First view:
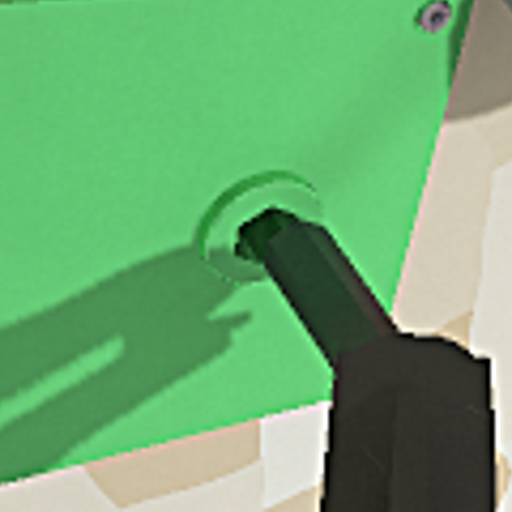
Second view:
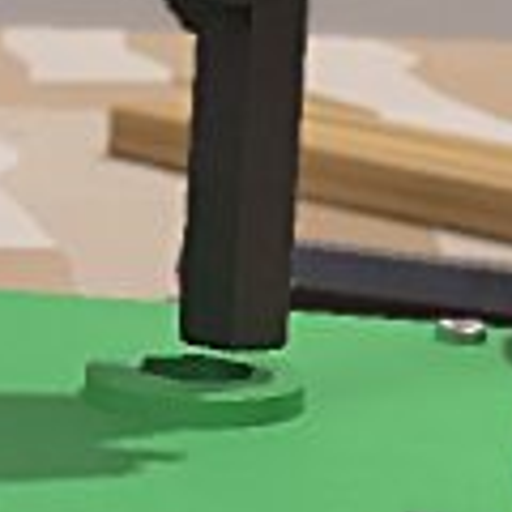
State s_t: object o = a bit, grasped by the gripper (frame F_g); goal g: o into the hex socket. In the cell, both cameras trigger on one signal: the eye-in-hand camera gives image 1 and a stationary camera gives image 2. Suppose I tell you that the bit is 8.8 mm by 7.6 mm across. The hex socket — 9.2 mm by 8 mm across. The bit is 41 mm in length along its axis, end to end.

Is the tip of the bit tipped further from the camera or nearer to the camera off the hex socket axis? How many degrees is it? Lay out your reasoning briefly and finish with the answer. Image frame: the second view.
If it were straight, the bit would be seen about 77° from end-on
It's seen about 78° from end-on
Its tail end leans 78 - 77 = 1° further from the camera, so its tip points nearer to the camera
So: 1° nearer
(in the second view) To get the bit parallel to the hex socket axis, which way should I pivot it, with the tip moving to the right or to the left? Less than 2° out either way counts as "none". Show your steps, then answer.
Tip at [233, 341]
20 mm back along its center line: [250, 59]
If it were straight, that would be at [249, 59]
The difference has a component of 0.6 px to the right
At about 14.46 px/mm, that's 0.6 / 14.46 = 0.0 mm
Its tail end leans asin(0.0 / 20) = 0° that way
So: none
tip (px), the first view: [292, 243]
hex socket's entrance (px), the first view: [266, 235]
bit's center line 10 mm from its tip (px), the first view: [330, 298]
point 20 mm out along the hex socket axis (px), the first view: [341, 347]
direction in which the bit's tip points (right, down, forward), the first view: [-0.49, -0.67, 0.55]
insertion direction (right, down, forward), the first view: [-0.49, -0.68, 0.55]
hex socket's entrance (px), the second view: [196, 368]
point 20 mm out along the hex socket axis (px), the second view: [212, 87]
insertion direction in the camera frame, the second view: [-0.06, 0.98, 0.17]
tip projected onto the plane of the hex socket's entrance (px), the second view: [231, 371]
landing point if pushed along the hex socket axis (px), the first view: [285, 232]
